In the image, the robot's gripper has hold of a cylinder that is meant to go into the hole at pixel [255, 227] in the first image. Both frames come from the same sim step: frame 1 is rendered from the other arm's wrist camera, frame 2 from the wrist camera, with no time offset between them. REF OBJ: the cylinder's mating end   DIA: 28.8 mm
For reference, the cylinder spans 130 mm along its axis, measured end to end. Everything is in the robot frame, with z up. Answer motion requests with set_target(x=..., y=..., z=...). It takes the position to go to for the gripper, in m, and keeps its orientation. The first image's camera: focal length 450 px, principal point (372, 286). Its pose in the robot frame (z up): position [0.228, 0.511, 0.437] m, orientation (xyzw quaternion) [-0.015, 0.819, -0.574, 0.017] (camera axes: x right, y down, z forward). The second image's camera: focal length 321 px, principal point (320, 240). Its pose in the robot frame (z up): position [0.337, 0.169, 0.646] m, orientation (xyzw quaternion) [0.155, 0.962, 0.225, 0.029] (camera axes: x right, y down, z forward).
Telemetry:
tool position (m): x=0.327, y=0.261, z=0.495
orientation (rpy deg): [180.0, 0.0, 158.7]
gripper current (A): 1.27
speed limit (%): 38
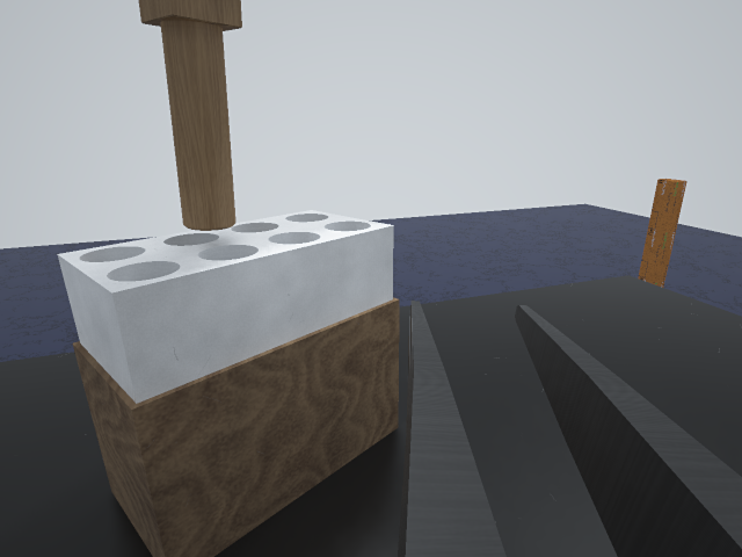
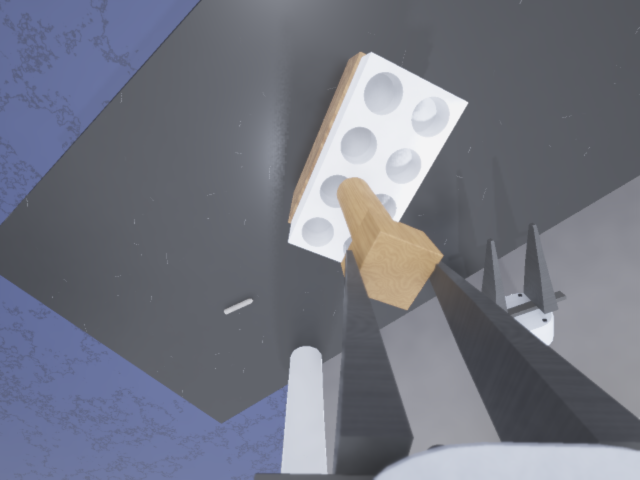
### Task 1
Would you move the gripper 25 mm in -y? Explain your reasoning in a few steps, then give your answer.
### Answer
Now at x=0.327, y=0.261, z=0.495
Move by x=0.000, y=-0.025, z=0.000
x: 0.327 + 0.000 = 0.327
y: 0.261 - 0.025 = 0.236
z: 0.495 + 0.000 = 0.495
Final answer: set_target(x=0.327, y=0.236, z=0.495)

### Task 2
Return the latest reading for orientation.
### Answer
[180.0, 0.0, 158.7]
